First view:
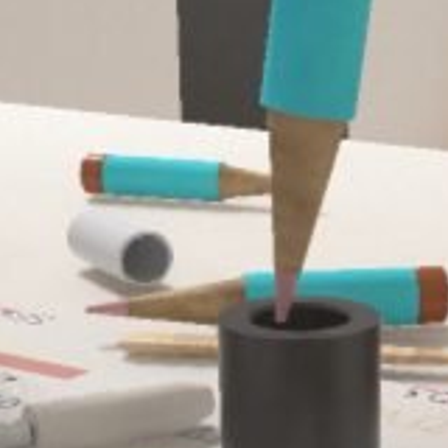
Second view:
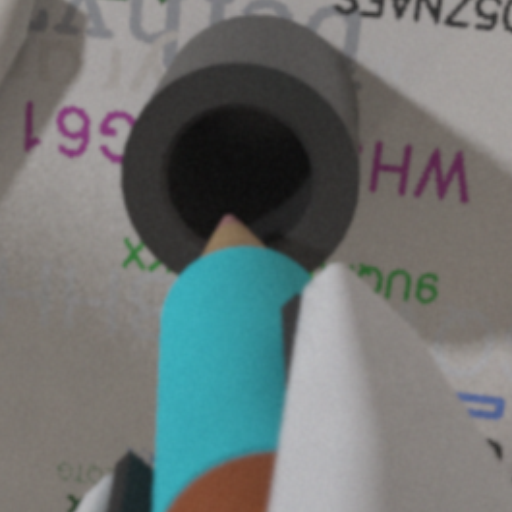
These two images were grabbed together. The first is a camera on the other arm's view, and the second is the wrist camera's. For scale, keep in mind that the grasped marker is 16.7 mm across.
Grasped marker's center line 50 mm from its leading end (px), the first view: (315, 54)
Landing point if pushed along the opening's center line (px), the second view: (229, 221)

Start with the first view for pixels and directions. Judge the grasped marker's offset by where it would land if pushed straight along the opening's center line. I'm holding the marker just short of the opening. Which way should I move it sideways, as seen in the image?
Right.

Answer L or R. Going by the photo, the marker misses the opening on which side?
L
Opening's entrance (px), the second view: (239, 182)
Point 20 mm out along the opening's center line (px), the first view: (299, 213)

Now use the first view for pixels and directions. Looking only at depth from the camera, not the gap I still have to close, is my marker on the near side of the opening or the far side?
It's on the near side.
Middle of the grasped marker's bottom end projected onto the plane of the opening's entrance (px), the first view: (281, 321)
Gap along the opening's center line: 0 mm
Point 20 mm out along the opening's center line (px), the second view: (225, 232)
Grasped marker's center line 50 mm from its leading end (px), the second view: (248, 362)

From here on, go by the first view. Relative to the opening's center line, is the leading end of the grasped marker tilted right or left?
Left
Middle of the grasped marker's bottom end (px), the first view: (281, 320)
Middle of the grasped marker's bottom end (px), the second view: (229, 221)
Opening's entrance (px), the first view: (300, 315)

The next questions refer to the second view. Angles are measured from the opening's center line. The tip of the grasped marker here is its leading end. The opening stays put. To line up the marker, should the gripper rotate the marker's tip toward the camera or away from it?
Rotate the tip 5° toward the camera.

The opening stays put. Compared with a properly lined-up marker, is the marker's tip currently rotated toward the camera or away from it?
The tip is rotated 5° away from the camera.
